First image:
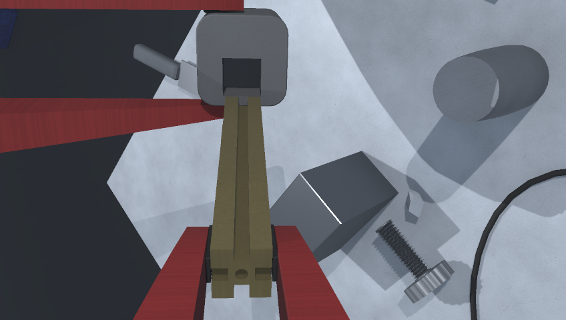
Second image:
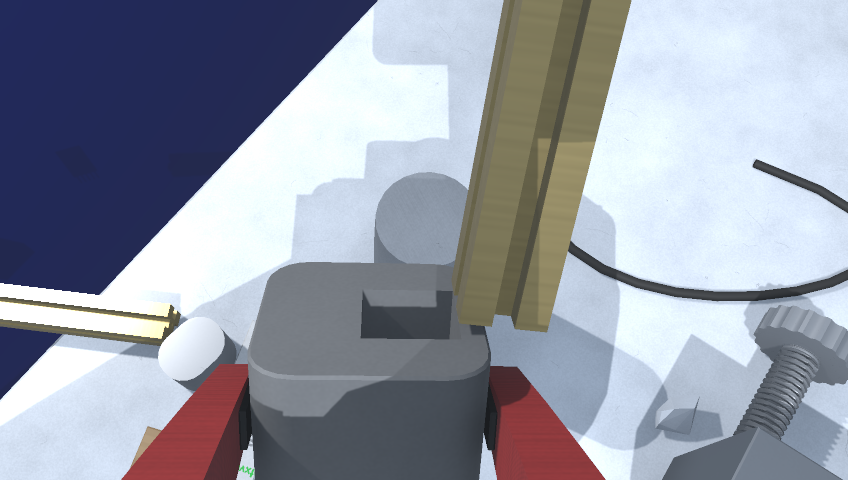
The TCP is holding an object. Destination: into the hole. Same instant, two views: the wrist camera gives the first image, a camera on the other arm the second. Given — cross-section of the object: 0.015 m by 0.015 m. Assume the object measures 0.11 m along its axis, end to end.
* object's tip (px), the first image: (242, 112)
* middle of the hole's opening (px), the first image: (241, 77)
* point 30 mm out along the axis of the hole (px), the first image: (241, 93)
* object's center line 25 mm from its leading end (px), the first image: (242, 135)
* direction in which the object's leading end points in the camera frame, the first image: [-0.07, -0.44, 0.89]
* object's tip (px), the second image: (497, 305)
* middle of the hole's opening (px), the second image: (409, 313)
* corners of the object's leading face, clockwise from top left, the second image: (451, 280), (531, 288), (547, 332), (459, 323)
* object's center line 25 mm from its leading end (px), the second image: (526, 171)
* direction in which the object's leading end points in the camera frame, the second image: [-0.15, 0.90, 0.42]
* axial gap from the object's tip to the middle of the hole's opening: 1.6 mm
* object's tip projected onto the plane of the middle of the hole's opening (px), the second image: (496, 313)
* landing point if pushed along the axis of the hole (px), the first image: (242, 111)
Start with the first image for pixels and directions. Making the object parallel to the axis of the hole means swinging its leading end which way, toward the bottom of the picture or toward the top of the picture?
down
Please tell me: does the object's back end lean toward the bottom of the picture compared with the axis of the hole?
yes
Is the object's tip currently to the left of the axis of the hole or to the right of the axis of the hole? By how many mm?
0.0 mm
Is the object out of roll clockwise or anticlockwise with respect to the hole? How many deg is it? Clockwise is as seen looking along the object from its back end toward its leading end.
0 degrees
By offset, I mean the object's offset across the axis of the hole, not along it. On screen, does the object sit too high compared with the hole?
No
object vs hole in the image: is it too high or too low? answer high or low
low
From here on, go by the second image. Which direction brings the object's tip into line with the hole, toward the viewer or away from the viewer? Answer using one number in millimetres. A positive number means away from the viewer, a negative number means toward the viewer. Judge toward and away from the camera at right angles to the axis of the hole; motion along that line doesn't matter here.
-2.3
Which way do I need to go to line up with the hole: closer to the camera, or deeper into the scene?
Closer to the camera.
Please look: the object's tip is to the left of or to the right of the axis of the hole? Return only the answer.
right
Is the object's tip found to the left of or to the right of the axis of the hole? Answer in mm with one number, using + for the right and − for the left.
15.1
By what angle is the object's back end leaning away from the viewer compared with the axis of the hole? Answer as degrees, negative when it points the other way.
0
